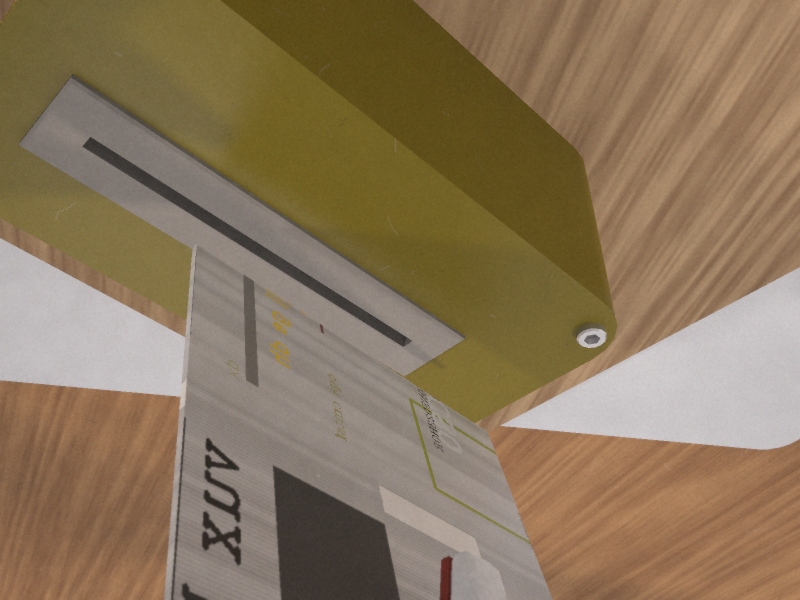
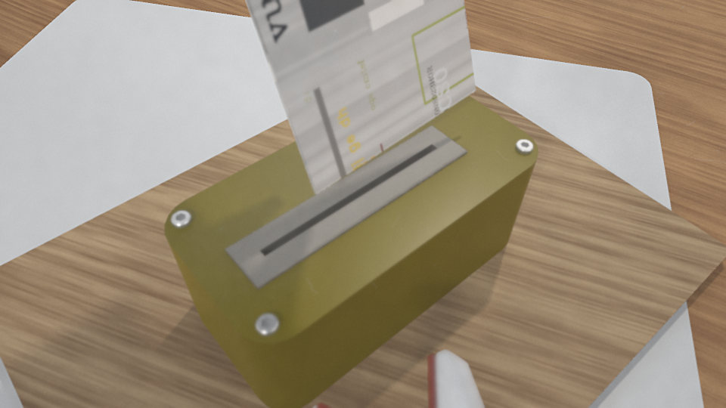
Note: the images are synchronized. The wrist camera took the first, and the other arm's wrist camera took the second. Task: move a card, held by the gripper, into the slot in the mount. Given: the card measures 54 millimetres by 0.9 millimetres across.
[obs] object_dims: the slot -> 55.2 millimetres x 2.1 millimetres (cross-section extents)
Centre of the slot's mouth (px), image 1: (265, 254)
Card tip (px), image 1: (354, 349)
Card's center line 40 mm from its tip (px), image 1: (402, 572)
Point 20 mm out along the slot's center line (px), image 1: (245, 368)
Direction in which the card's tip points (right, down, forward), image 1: [-0.17, -0.52, 0.84]
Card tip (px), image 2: (401, 138)
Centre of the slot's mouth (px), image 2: (355, 195)
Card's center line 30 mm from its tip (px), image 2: (374, 22)
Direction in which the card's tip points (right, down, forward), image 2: [0.23, 0.78, 0.58]
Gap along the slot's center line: 8.6 mm
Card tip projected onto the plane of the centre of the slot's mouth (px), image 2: (399, 162)
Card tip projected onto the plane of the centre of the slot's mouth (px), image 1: (358, 304)

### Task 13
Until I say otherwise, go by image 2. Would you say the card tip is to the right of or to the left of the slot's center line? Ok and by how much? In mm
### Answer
Right, 10.6 mm

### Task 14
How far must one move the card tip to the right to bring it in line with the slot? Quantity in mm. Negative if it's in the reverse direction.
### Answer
-10.6

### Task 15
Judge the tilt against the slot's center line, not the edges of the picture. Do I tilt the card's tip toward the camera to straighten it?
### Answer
No.

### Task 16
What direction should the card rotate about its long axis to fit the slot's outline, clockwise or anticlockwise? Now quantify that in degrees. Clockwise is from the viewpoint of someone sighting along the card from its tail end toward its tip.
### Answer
0°

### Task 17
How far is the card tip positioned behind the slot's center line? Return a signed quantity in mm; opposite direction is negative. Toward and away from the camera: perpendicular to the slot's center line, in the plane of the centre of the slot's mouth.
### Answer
12.0

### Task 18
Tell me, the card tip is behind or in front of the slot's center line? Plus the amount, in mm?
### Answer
Behind, 12.0 mm

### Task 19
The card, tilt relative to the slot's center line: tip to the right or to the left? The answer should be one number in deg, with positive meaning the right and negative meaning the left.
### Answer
15

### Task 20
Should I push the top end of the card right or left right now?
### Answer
Right

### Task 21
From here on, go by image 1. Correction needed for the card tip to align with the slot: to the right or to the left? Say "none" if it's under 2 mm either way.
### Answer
Left

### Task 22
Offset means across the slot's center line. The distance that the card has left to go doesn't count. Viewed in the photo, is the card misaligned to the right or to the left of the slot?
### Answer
Right
